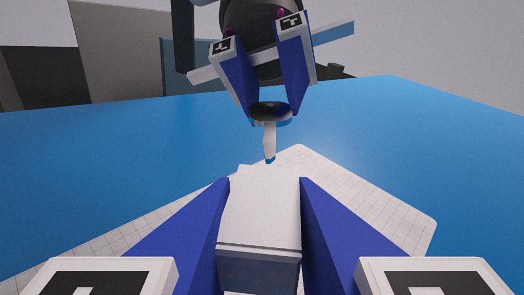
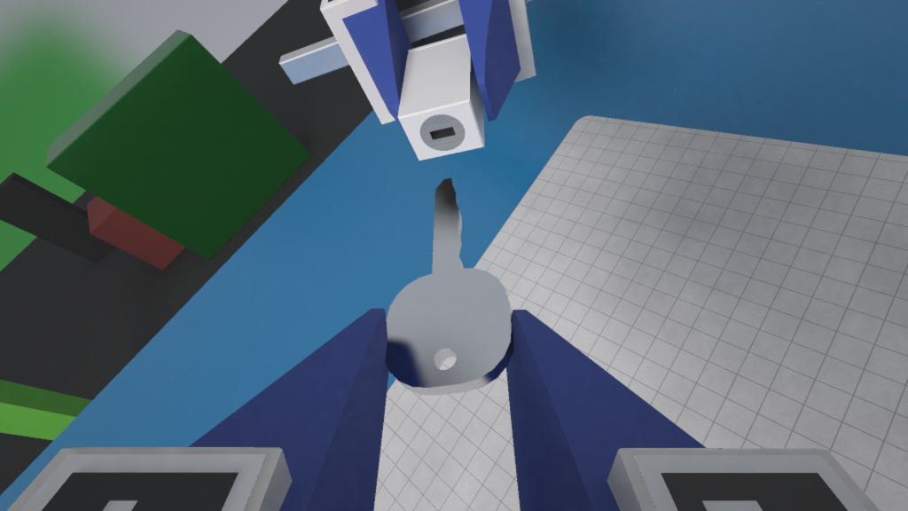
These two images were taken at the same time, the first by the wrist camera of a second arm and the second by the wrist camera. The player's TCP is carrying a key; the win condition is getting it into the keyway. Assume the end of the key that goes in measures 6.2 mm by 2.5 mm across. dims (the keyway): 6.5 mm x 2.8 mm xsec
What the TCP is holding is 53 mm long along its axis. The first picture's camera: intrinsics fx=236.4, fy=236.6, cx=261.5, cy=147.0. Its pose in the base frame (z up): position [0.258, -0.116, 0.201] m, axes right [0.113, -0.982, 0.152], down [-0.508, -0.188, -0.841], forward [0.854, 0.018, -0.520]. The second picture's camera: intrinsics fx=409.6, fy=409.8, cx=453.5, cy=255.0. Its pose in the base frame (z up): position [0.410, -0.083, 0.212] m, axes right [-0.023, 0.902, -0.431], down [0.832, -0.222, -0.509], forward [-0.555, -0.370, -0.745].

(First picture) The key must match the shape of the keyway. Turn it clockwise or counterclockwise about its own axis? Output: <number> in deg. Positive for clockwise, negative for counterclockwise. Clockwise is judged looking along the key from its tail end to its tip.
-1
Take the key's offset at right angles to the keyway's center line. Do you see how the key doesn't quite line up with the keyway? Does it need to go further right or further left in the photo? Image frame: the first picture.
It needs to go further right.
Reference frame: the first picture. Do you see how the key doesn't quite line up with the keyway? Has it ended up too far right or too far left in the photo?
It's ended up too far left.
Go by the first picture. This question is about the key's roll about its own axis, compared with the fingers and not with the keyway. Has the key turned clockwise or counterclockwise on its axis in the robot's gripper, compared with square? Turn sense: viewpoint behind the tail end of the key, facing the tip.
Counterclockwise
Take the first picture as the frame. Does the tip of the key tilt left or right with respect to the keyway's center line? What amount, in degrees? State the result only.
4° right
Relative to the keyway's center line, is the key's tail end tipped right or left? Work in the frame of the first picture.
Left
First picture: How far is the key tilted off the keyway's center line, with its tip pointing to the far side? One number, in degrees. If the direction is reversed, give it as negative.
5
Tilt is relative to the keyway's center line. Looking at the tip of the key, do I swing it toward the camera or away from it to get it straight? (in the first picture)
Toward
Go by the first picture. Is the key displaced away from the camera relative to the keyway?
Yes
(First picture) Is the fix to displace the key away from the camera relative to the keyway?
No
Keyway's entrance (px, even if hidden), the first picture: (268, 184)
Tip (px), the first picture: (267, 161)
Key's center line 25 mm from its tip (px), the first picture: (269, 129)
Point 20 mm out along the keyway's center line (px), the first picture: (272, 153)
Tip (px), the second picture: (448, 182)
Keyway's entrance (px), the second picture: (442, 133)
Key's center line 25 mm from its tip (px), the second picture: (448, 259)
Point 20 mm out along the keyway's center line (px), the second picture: (439, 188)
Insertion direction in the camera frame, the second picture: [0.03, -0.83, 0.56]
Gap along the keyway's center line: 17 mm
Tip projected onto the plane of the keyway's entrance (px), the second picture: (450, 137)
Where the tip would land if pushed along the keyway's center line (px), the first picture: (263, 188)
